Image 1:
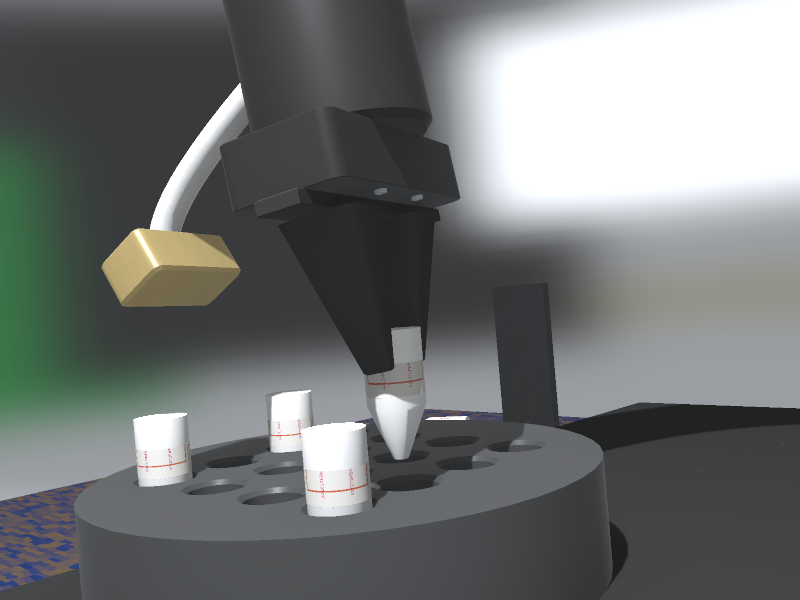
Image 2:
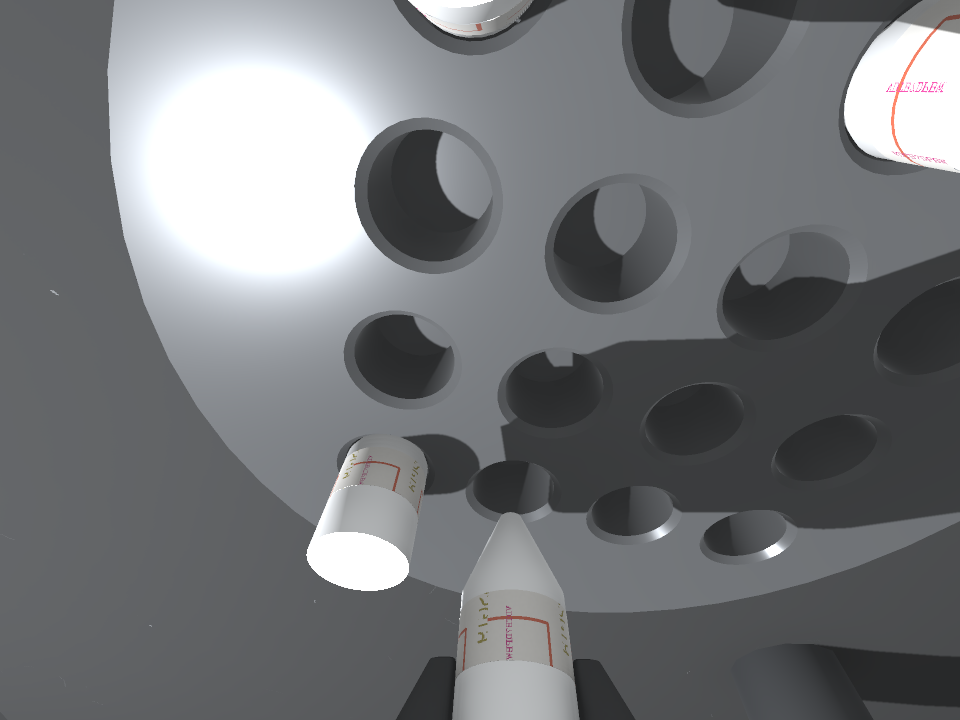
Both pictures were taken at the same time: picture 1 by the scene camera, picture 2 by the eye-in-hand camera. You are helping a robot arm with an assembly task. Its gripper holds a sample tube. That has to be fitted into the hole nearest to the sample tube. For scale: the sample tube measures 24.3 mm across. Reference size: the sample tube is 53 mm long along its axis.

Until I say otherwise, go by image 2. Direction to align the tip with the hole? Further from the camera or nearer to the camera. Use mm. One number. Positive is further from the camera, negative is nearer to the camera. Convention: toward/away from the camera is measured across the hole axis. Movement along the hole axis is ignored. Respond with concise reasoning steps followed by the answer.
Image 2: tip at [510, 519], hole at [513, 494]
Image 1: tip at [401, 458], hole at [408, 482]
Let g be the gap along the axis, d the offset away from image 2's camera, and s the offset to the right in image 2
s ≈ -0.9 mm
In image 2 it looks 6.7 mm out along the axis: 0.77 g + 0.63 d = 6.7
In image 1 it looks -2.1 mm across the axis (right is positive): 0.9 d + 0.44 s = -2.1
Solving: g = 10.3 mm, d = -1.9 mm
=> 1.9

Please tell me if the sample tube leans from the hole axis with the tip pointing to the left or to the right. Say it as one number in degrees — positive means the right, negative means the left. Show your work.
Tip at [510, 519]
30 mm back along its center line: [513, 635]
If it were straight, that would be at [513, 635]
The difference has a component of 0.0 px to the right
At about 4.52 px/mm, that's 0.0 / 4.52 = 0.0 mm
Its rear end leans asin(0.0 / 30) = 0° that way
=> 0
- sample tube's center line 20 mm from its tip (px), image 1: [397, 409]
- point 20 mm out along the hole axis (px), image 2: [515, 555]
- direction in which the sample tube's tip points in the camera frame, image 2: [0.04, -0.54, 0.84]
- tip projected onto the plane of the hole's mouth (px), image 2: [510, 490]
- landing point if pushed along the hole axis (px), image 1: [403, 482]
